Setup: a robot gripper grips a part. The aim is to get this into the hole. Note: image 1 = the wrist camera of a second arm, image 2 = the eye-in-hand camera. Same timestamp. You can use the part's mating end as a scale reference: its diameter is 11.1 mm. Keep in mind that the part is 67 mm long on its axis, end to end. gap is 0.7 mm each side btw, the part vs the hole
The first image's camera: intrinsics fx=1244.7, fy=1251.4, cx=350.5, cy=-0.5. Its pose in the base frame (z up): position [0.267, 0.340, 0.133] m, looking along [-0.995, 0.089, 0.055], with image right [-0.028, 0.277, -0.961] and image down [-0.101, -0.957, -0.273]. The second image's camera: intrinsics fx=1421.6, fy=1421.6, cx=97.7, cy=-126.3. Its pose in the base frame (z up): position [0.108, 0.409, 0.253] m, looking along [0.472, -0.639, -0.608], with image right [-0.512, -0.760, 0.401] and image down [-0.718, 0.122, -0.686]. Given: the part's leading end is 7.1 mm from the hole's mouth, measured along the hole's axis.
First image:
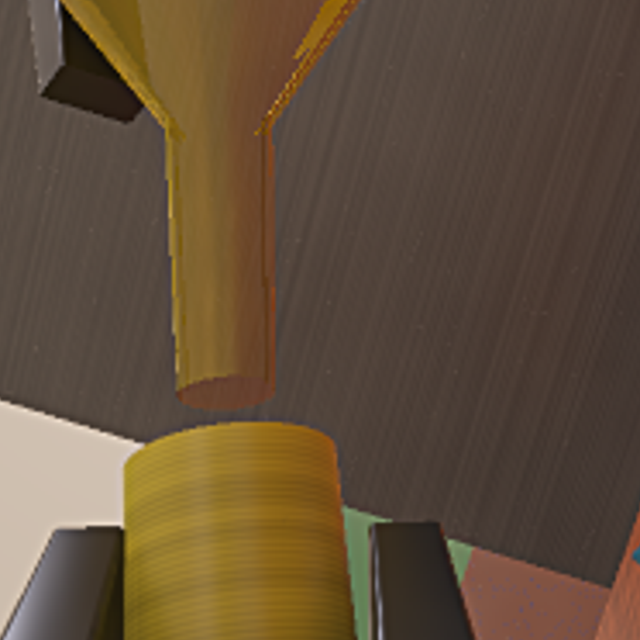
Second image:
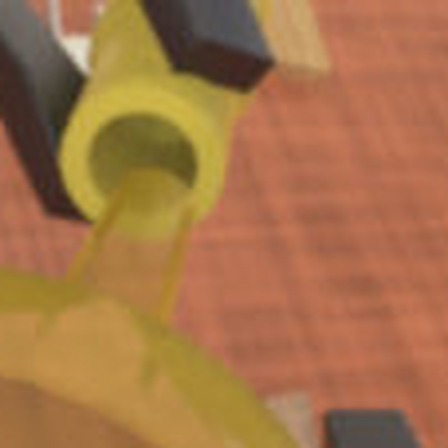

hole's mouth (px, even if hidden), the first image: (230, 462)
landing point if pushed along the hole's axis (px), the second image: (161, 178)
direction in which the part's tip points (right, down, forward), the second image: [0.21, -0.23, 0.95]
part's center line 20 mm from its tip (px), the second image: (114, 304)
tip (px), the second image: (153, 207)
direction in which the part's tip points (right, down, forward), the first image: [0.09, 0.80, -0.59]
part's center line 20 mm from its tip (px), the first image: (221, 195)
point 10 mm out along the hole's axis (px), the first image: (223, 351)
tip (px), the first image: (226, 393)

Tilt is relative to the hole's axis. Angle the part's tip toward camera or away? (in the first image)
toward

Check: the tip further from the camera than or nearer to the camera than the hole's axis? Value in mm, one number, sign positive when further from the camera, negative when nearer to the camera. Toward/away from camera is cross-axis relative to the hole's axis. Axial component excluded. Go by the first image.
+3

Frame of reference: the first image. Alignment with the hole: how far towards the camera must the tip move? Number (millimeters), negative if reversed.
+3
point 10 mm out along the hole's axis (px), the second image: (129, 204)
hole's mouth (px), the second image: (142, 163)
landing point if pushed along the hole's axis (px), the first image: (231, 472)
